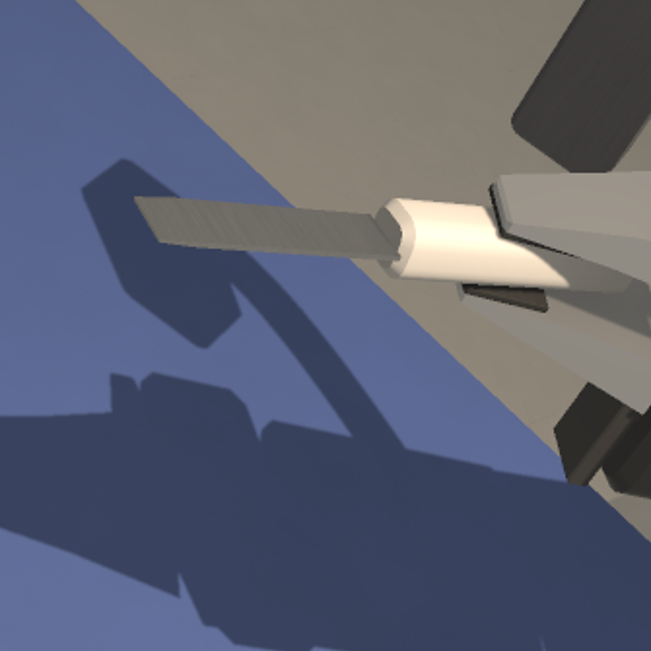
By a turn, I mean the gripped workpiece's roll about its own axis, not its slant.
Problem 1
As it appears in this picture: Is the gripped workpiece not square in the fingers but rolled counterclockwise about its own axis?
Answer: Yes
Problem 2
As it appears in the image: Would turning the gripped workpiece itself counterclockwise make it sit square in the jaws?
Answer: No
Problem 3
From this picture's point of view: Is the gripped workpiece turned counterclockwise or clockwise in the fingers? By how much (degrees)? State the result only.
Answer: 11° counterclockwise
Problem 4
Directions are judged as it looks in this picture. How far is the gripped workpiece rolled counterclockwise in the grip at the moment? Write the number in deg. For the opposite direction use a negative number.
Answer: +11
